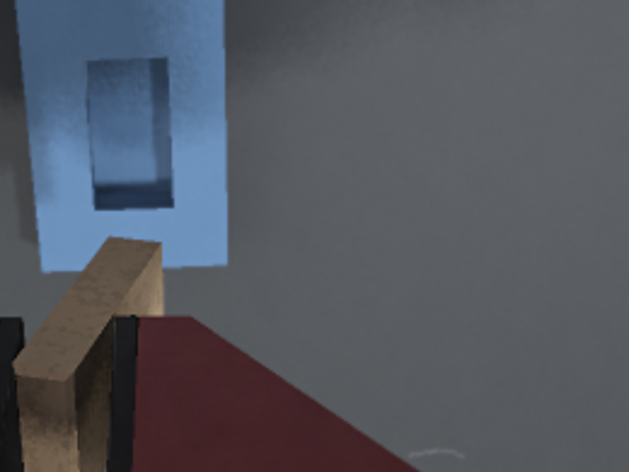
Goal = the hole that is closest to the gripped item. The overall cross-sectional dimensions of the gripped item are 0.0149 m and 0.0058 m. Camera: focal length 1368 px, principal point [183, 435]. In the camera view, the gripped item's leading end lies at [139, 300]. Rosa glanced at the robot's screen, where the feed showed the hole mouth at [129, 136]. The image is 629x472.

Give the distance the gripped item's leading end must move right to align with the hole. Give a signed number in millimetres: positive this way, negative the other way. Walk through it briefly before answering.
Tip at [139, 300], hole at [129, 136]
Gap along the axis ≈ 29.1 mm
Pushed straight in, it lands at [141, 192]
Its miss has a component of 13.4 px right
Scale that way ≈ 8.14 px/mm
Offset = 13.4 / 8.14 = 1.6 mm
Answer: -1.6
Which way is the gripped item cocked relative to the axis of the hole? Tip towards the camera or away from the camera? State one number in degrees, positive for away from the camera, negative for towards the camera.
-1
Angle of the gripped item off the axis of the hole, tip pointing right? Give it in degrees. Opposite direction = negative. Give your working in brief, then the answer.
Tip at [139, 300]
20 mm back along its center line: [76, 396]
If it were straight, that would be at [136, 398]
The difference has a component of 60.8 px left
At about 10.59 px/mm, that's 60.8 / 10.59 = 5.7 mm
Its tail end leans asin(5.7 / 20) = 17° that way, so its tip points right
Answer: 17
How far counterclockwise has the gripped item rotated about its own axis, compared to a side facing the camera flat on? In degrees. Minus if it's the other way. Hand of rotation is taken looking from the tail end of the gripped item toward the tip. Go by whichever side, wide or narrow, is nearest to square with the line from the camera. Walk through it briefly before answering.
Across its tip, its midline runs from [118, 298] to [159, 303]
Square to the camera, that would run from [121, 288] to [156, 312]
So it's rolled about 31° counterclockwise
Answer: 31
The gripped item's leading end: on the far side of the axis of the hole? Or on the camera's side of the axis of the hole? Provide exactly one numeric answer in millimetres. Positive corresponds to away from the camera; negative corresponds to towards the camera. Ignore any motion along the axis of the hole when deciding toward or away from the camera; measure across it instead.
7.2
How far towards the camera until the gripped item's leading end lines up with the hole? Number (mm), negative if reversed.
7.2
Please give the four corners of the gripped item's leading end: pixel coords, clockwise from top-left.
[116, 239], [158, 244], [160, 358], [121, 353]
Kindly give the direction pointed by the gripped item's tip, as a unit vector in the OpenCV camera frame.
[0.27, -0.53, 0.80]
